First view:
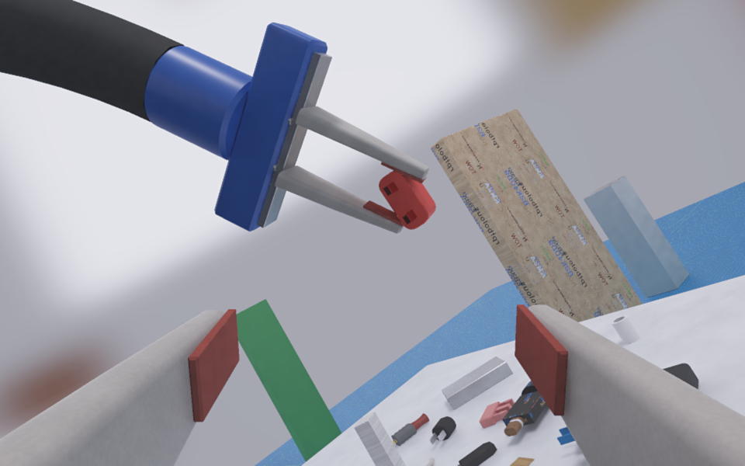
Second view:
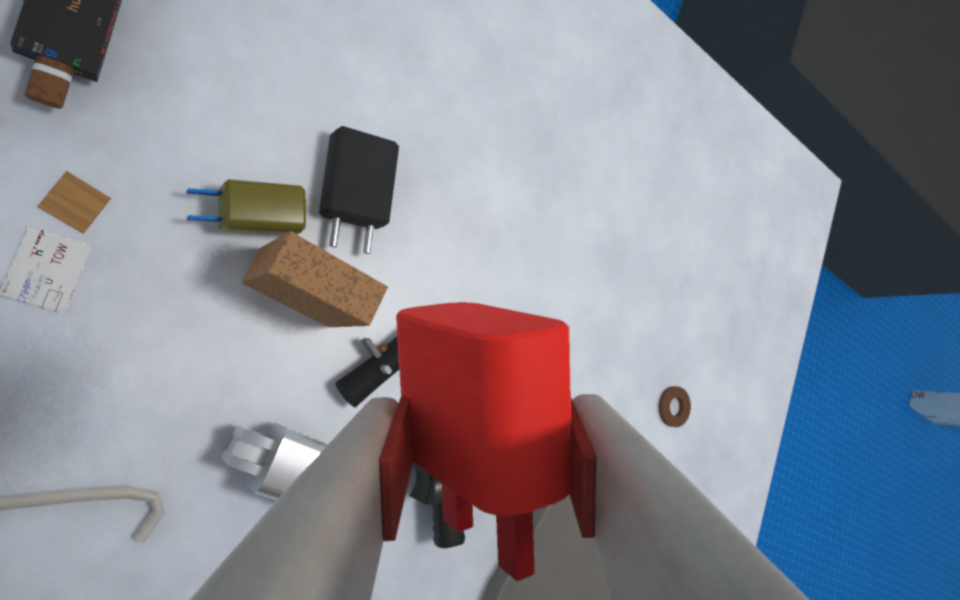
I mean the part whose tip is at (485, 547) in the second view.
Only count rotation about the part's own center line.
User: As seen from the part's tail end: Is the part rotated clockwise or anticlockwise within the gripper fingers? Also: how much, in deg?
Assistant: anticlockwise, 31.1°

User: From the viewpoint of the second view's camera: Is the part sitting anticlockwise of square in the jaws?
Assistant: yes

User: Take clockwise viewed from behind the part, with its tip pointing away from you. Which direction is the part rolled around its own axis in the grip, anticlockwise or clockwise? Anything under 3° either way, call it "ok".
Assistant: anticlockwise
